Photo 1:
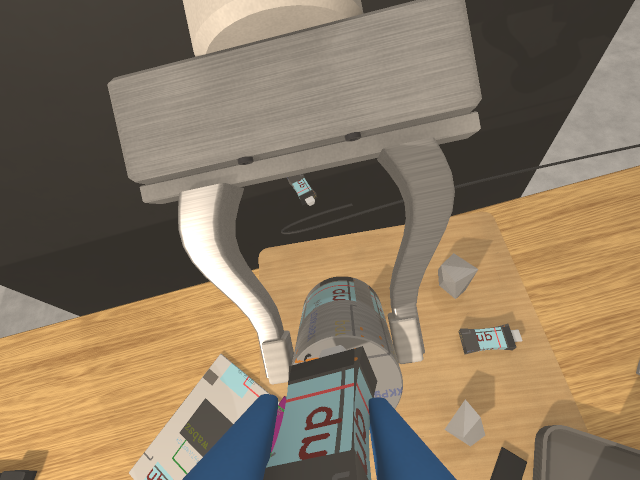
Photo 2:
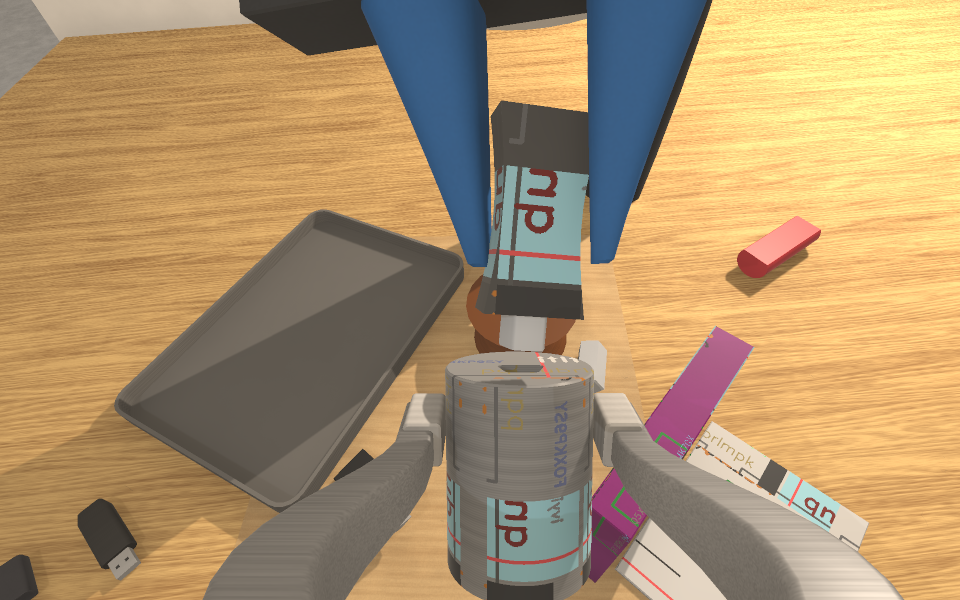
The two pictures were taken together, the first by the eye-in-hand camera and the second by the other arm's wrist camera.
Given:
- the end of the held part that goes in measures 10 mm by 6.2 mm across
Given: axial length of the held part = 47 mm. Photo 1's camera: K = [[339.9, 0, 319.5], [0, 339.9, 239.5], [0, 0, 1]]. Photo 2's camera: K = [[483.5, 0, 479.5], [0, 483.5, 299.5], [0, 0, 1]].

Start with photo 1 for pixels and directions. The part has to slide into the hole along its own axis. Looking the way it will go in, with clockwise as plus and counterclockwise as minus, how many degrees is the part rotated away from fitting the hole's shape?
-10°
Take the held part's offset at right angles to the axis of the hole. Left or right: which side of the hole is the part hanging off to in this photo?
left
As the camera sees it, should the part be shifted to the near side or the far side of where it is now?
the far side
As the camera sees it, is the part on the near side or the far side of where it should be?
the near side
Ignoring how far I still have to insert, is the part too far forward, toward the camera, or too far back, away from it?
It's too far forward.
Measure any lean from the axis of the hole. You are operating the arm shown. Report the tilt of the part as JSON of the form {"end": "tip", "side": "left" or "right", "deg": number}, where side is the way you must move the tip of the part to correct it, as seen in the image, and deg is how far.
{"end": "tip", "side": "left", "deg": 5}
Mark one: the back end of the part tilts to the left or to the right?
left
